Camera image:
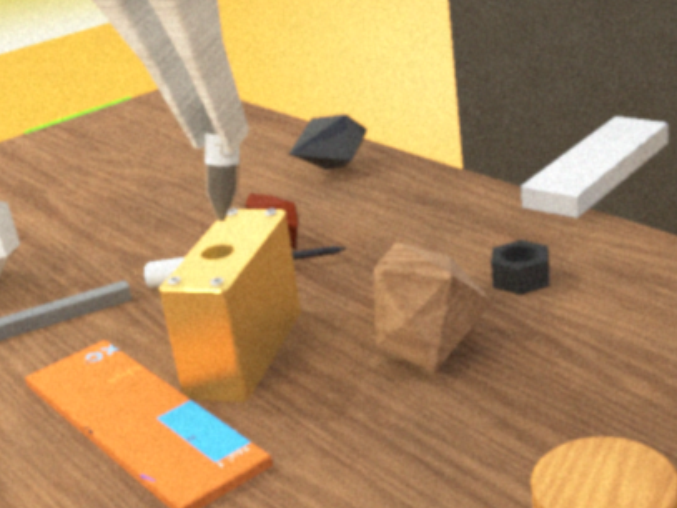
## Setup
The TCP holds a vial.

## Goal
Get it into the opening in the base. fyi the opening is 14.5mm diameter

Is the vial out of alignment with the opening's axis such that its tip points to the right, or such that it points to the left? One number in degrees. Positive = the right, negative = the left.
-11
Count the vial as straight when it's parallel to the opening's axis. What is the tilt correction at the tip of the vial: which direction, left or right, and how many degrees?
Right, 11°
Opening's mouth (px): (217, 251)
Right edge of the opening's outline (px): (234, 248)
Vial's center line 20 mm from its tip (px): (222, 173)
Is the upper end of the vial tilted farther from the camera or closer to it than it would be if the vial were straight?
farther
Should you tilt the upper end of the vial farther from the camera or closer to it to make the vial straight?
closer
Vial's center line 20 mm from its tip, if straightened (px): (213, 176)
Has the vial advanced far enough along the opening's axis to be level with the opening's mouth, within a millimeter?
No
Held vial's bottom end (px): (221, 220)
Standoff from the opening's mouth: 1.37 cm
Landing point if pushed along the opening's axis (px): (227, 250)
